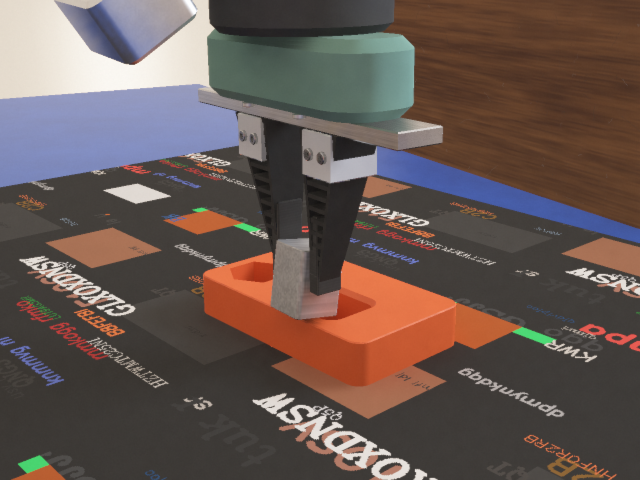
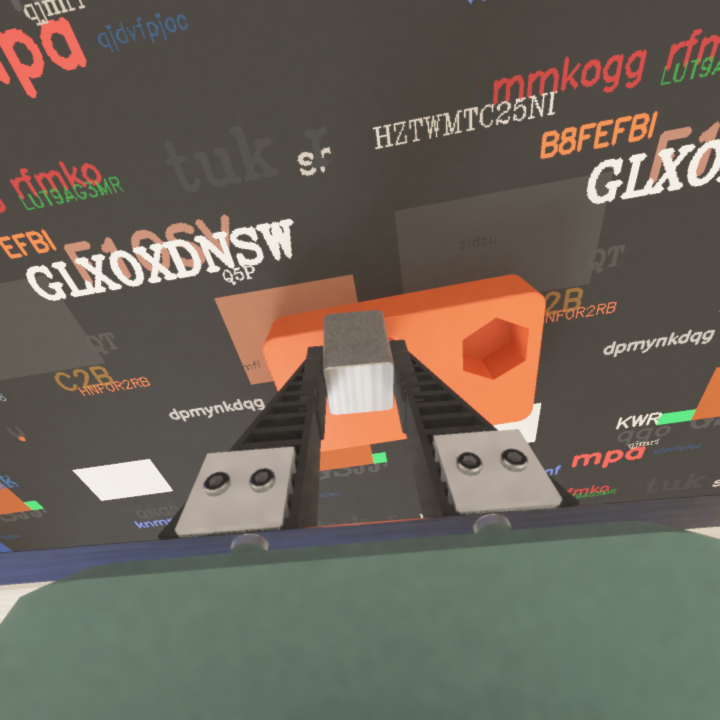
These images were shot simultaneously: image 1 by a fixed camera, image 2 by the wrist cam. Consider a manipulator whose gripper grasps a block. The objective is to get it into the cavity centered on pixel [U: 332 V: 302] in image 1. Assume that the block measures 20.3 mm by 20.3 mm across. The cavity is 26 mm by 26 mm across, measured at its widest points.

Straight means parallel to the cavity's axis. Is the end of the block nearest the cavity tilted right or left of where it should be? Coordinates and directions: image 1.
left
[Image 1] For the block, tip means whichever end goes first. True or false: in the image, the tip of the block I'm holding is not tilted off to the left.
False
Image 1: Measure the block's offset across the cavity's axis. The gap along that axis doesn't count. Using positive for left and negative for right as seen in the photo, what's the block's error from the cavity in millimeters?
+11.8 mm
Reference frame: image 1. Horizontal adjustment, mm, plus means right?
11.8 mm
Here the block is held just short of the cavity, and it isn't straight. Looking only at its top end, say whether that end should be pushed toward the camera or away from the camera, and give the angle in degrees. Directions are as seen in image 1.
Toward the camera, 7°
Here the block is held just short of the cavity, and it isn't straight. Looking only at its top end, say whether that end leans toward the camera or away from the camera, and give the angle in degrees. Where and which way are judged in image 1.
Away from the camera, 7°
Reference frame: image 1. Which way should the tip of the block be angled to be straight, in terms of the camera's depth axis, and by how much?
Away from the camera, 7°
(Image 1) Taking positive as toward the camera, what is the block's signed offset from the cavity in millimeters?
+13.4 mm
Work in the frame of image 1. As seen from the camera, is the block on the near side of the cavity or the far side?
near
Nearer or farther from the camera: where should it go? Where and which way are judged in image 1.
farther
